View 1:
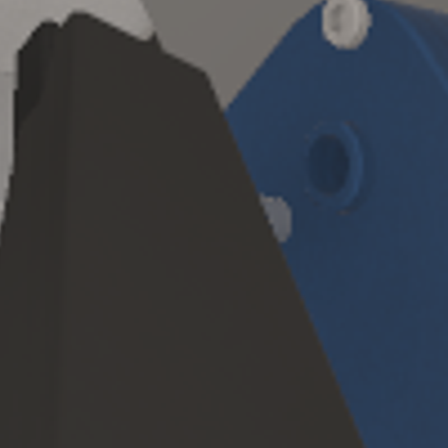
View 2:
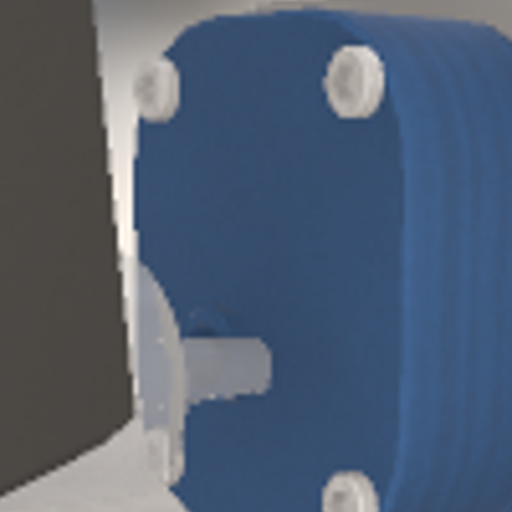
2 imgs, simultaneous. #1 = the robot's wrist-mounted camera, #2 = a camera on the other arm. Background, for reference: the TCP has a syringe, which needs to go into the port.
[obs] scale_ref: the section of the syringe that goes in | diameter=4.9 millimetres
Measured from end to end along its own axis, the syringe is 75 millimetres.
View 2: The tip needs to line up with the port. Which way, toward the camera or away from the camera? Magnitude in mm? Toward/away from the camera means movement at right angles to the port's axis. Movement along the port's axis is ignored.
away, 8.0 mm
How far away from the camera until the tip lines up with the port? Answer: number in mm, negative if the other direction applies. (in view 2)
8.0
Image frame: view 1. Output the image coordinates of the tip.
(277, 222)
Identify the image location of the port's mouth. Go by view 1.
(327, 164)
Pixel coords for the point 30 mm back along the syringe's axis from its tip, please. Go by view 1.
(18, 185)
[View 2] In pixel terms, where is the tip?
(257, 366)
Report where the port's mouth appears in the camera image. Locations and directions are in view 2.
(204, 356)
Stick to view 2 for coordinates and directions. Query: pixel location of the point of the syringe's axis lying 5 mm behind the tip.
(204, 370)
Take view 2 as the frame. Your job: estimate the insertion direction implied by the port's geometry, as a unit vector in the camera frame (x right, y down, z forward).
[0.78, -0.13, 0.62]
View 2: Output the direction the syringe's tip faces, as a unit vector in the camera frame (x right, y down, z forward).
[0.78, -0.13, 0.62]
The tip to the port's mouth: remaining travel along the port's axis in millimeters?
0.3 mm
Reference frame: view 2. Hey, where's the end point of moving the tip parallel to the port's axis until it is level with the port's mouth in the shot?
(261, 365)
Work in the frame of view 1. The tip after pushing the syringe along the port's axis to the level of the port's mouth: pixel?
(280, 222)
